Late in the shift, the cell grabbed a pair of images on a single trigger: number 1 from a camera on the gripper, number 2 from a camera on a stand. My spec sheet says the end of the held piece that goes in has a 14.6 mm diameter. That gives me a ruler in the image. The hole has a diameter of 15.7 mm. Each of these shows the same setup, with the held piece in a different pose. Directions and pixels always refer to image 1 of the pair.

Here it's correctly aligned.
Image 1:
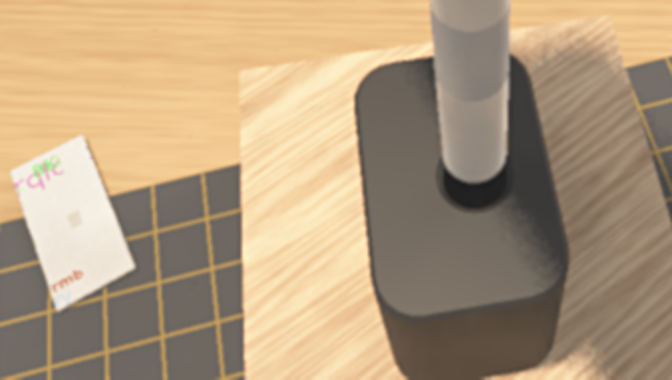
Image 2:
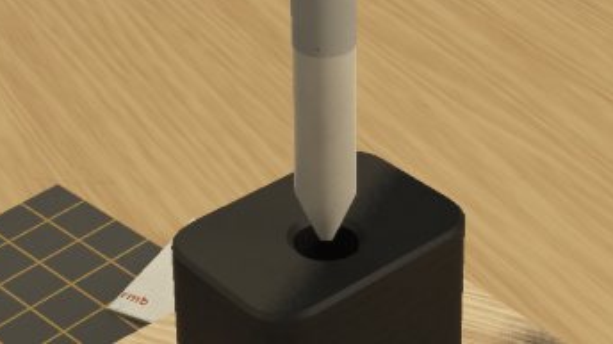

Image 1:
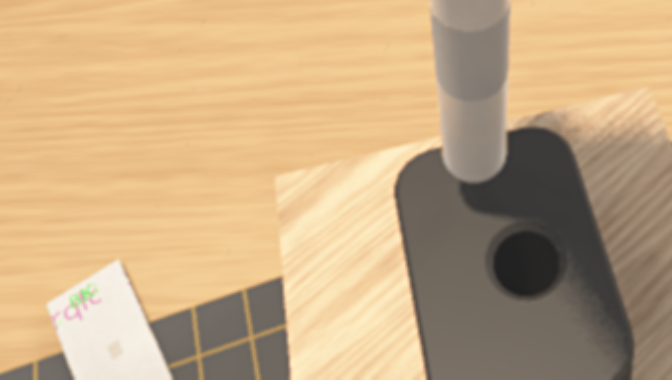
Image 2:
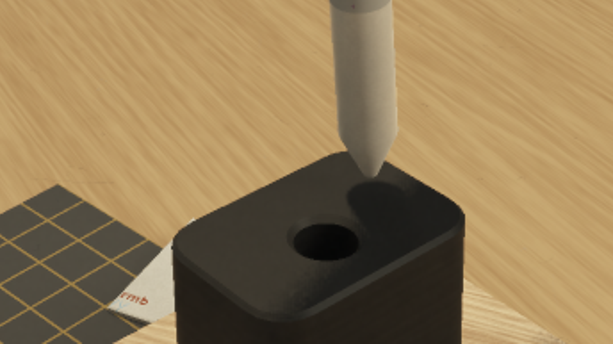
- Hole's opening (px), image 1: (525, 259)
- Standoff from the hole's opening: 5.4 mm

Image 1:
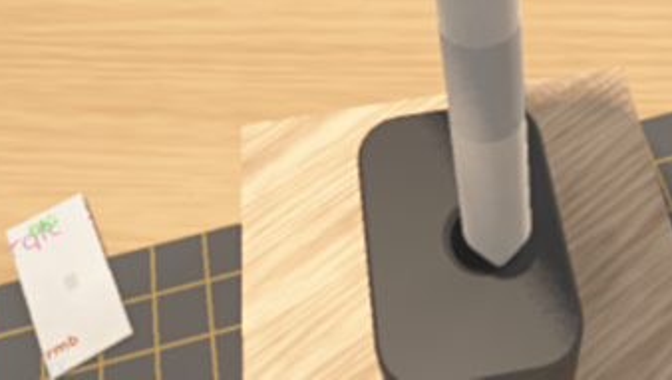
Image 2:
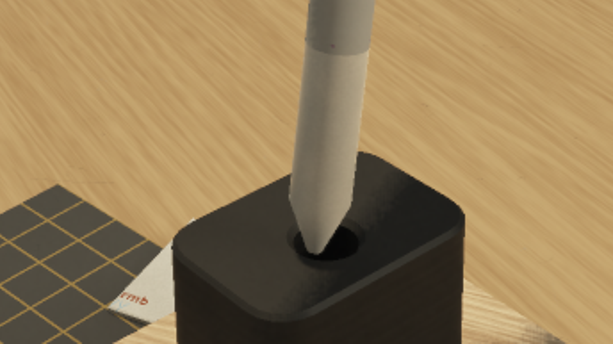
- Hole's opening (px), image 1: (483, 235)
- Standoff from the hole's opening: 0.6 mm

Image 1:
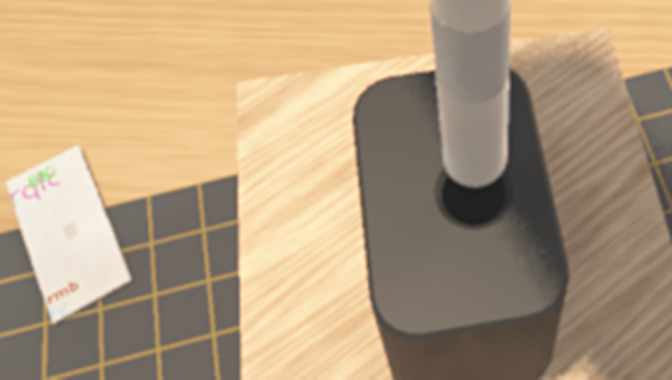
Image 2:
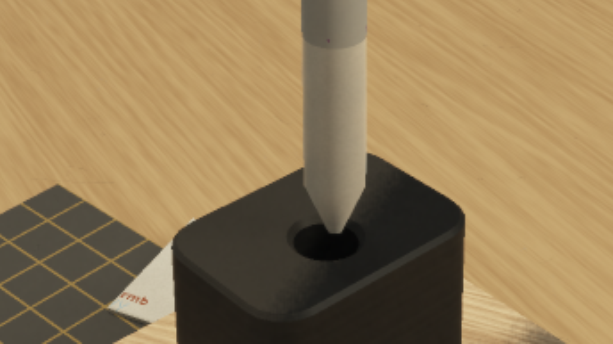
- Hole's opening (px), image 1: (473, 190)
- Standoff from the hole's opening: 1.6 mm
